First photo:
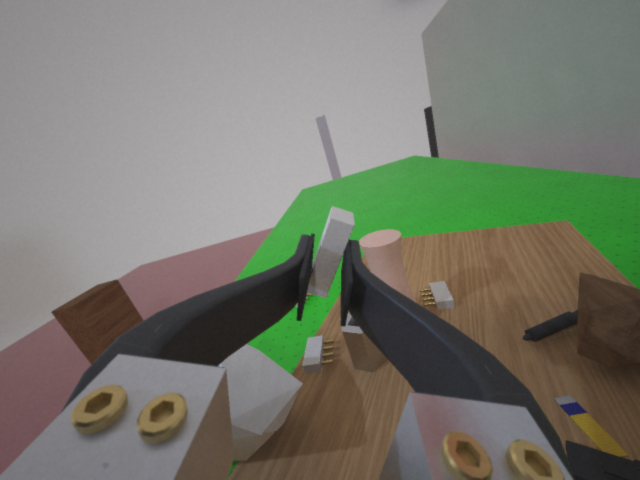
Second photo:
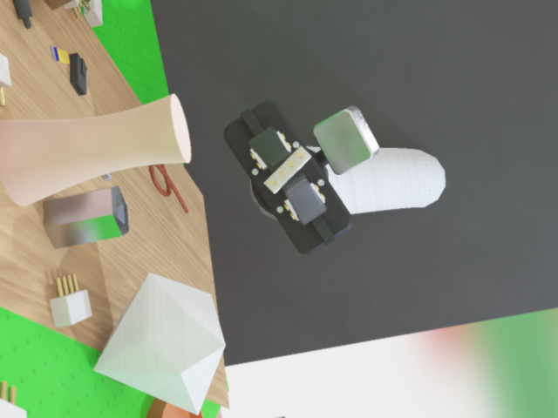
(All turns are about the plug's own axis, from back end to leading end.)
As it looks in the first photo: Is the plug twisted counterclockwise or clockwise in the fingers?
Clockwise
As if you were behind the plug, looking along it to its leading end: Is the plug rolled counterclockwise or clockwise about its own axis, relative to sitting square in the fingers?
Clockwise
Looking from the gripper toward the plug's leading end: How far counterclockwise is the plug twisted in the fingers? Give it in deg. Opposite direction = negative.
-12
